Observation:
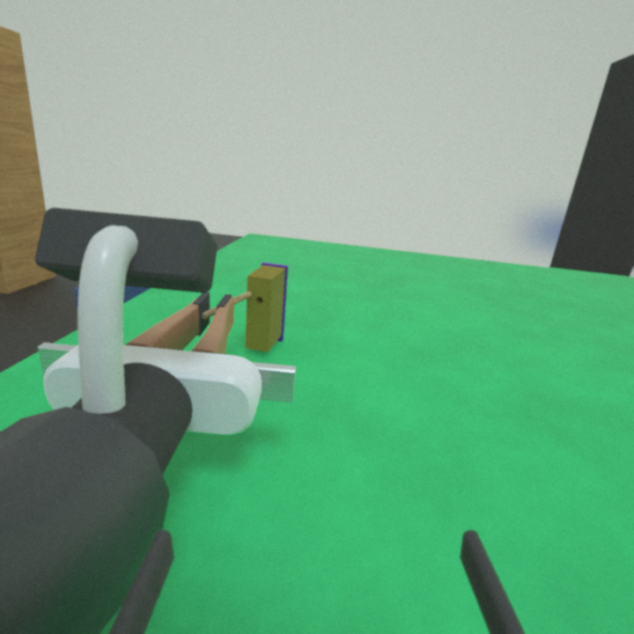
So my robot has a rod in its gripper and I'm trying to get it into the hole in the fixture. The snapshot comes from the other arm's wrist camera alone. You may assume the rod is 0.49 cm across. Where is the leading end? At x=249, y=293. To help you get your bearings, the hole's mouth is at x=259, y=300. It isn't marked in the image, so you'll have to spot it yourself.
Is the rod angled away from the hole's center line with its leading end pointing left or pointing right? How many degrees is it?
11° right
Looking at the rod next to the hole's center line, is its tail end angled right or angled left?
Left
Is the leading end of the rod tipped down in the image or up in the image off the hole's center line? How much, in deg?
1° down
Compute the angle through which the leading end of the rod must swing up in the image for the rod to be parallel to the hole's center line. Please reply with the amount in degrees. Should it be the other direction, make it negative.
1
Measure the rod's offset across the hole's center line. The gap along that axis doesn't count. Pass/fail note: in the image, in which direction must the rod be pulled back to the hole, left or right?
Right
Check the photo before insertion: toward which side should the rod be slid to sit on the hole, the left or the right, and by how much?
The right, 8 mm
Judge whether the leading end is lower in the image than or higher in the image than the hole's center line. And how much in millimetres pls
5 mm higher
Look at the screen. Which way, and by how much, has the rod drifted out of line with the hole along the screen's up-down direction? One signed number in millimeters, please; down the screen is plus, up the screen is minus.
-5 mm
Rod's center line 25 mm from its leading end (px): x=232, y=302
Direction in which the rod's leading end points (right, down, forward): [0.38, -0.31, 0.87]
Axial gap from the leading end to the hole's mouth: 1 mm
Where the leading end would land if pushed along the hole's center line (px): x=249, y=293
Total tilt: 11°
